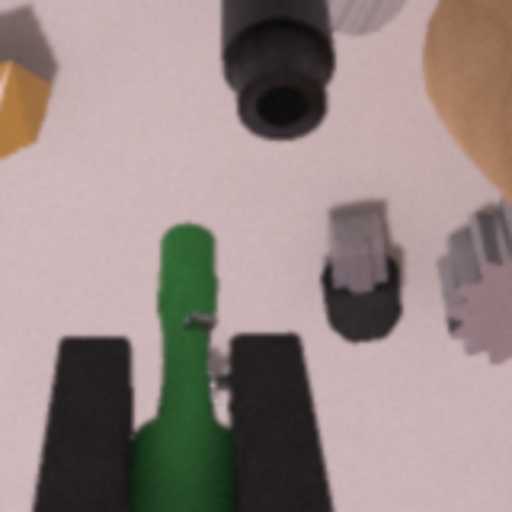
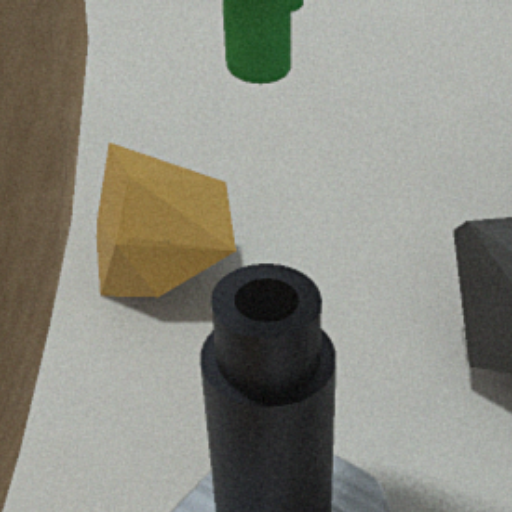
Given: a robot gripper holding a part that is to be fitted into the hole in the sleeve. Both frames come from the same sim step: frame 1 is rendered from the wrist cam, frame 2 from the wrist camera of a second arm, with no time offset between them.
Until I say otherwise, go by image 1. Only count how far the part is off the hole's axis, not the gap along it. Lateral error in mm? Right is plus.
-13 mm
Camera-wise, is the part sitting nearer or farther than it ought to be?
farther
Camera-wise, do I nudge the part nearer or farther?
nearer
